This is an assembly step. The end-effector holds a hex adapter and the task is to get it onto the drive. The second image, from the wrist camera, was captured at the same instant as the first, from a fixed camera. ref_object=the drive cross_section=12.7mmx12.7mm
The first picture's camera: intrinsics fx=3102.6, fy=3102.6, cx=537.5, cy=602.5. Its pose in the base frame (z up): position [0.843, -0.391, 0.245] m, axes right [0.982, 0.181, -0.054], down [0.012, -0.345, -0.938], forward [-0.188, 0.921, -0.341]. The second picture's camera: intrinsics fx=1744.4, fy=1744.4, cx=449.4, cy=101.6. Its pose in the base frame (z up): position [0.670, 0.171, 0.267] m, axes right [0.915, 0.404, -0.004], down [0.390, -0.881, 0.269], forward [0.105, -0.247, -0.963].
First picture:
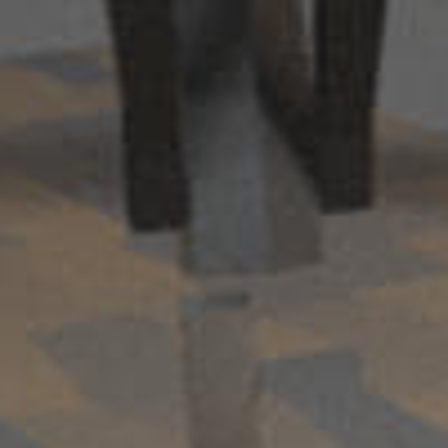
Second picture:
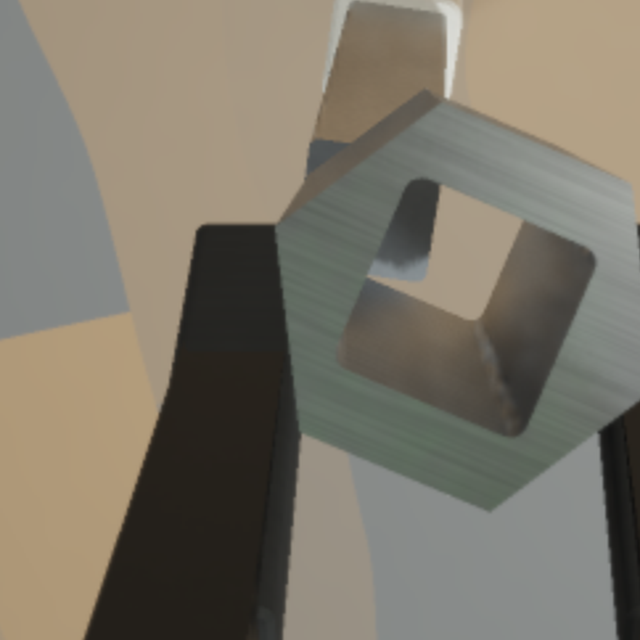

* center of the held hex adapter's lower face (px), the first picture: (251, 271)
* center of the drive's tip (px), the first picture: (215, 302)
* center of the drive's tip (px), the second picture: (368, 211)
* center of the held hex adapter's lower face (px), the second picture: (440, 230)
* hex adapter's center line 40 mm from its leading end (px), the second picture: (459, 288)
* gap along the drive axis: 4.9 mm
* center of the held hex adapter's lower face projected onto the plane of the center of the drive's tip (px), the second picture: (441, 213)
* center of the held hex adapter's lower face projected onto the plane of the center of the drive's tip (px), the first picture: (254, 298)
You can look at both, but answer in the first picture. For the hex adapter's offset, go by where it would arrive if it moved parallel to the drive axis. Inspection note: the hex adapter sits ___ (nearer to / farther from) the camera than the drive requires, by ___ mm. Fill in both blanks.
Farther from, 0.7 mm
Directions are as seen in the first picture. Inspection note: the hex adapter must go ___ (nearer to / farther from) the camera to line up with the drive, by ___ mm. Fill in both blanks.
Nearer to, 0.7 mm
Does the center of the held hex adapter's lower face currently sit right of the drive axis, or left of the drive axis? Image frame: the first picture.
right
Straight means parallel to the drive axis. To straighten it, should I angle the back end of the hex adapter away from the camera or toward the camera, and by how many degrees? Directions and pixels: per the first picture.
Toward the camera, 14.3 degrees
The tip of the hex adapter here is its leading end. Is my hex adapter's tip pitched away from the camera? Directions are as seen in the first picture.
No.
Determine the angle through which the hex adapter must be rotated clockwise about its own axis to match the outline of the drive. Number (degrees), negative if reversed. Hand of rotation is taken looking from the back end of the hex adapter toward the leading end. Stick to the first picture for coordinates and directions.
-14.8
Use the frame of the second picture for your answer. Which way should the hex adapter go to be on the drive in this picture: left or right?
left
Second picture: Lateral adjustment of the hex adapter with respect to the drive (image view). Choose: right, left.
Left
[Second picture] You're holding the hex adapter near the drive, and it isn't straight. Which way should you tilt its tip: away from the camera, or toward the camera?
toward
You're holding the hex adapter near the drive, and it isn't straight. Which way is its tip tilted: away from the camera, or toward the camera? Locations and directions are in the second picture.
away
